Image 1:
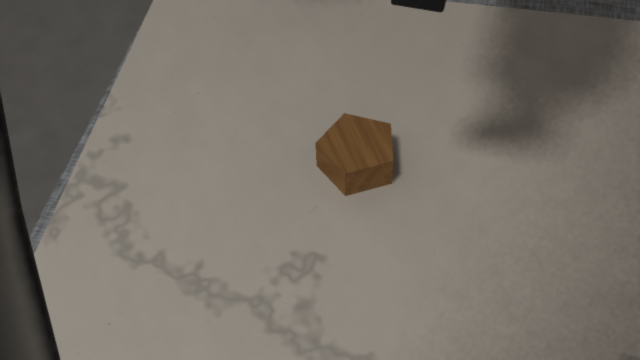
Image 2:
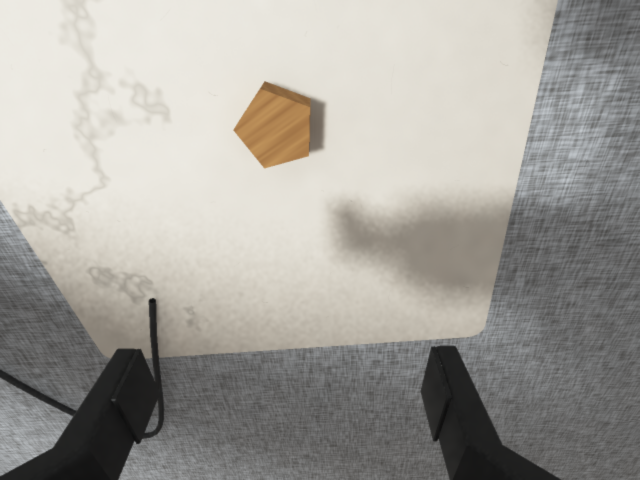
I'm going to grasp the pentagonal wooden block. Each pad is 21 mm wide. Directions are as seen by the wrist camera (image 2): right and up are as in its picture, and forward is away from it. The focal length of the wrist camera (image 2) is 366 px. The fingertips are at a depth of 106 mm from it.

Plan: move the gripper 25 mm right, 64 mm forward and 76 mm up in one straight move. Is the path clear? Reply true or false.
true

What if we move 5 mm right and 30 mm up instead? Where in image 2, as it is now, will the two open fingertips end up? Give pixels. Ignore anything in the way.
(168, 268) and (442, 265)
